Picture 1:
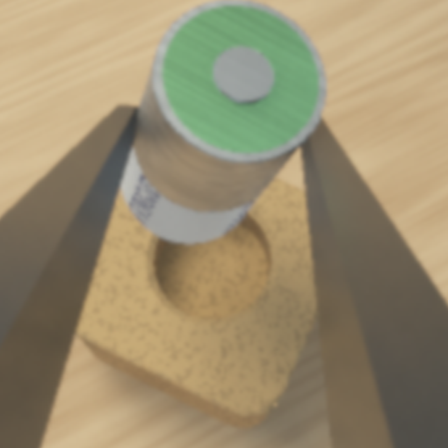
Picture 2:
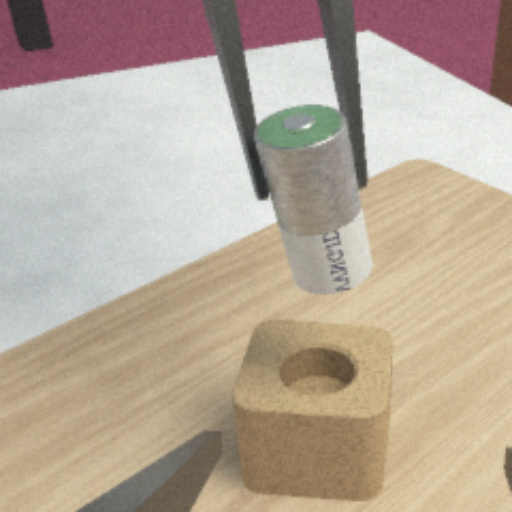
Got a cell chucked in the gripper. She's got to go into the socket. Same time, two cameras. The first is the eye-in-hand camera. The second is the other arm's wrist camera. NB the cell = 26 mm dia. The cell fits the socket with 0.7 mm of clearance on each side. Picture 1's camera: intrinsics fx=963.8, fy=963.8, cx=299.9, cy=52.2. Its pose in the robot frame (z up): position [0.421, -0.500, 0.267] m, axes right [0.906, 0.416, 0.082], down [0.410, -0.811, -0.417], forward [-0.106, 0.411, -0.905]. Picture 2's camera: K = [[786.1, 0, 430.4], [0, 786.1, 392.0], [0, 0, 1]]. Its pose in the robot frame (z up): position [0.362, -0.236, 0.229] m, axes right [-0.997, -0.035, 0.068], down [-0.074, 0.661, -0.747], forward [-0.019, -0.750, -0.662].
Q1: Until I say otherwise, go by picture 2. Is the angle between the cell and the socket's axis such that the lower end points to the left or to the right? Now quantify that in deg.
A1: 10° right
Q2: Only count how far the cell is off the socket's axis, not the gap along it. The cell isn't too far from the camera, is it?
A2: No, it isn't.
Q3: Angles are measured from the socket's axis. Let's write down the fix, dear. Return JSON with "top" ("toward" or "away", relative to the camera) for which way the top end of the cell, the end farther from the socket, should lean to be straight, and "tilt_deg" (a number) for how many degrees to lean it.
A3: {"top": "away", "tilt_deg": 3}
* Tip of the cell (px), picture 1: (188, 176)
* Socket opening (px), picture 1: (212, 257)
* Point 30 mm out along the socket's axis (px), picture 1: (212, 224)
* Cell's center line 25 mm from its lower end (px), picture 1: (211, 133)
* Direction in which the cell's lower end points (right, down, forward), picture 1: [-0.26, 0.40, 0.88]
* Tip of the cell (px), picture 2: (332, 270)
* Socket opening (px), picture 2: (317, 367)
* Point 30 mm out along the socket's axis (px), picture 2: (314, 299)
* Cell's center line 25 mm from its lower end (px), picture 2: (317, 203)
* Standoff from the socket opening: 44 mm
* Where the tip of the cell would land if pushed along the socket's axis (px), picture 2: (334, 374)
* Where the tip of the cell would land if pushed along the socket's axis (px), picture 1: (192, 233)
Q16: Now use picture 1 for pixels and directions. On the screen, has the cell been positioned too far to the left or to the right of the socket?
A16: It has been positioned too far to the left.
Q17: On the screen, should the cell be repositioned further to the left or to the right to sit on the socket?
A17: It should be repositioned further to the right.
